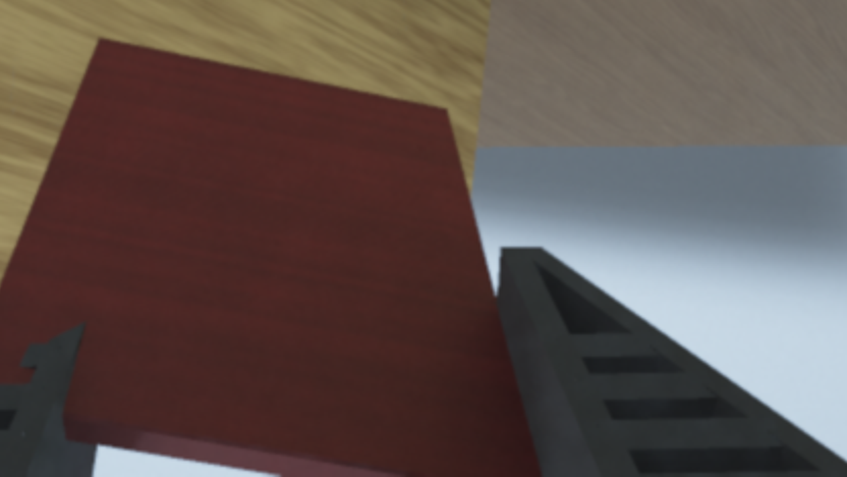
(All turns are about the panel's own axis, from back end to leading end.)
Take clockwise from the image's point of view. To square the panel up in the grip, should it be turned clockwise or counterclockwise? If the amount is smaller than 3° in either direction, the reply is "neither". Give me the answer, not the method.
counterclockwise

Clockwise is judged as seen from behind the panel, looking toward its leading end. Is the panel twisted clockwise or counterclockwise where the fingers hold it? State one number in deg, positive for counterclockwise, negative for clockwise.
-14.2
